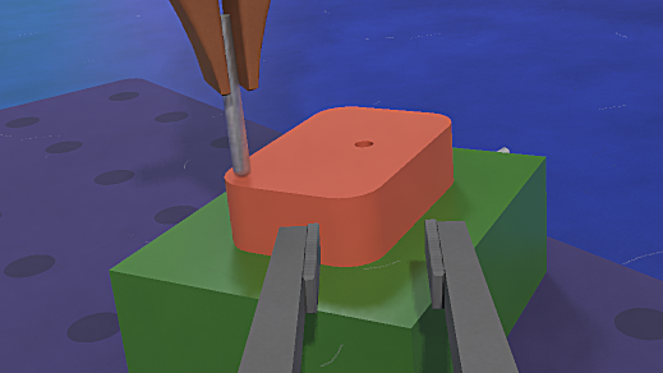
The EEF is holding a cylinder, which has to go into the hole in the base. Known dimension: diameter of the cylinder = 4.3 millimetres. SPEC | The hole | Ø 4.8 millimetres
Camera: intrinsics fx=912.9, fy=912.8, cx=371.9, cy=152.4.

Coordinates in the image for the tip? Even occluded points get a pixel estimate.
(242, 176)
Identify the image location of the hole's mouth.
(363, 143)
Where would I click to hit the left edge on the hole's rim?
(354, 144)
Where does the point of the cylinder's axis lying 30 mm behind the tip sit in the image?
(225, 52)
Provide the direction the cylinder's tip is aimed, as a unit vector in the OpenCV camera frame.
[0.09, 0.96, 0.28]
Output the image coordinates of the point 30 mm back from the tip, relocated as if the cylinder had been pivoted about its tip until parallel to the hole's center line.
(226, 54)
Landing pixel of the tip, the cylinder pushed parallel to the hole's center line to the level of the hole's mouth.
(242, 176)
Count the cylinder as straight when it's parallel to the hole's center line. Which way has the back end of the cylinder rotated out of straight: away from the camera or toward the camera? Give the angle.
Away from the camera, 5°
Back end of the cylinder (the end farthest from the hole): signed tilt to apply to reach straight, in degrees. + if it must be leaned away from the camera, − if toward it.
-5°
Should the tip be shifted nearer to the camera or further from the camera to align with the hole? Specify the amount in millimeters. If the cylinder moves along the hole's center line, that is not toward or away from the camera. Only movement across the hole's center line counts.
Further, 14 mm
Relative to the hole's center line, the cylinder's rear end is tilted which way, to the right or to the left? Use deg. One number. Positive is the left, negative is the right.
1
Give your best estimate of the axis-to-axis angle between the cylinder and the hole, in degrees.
5°
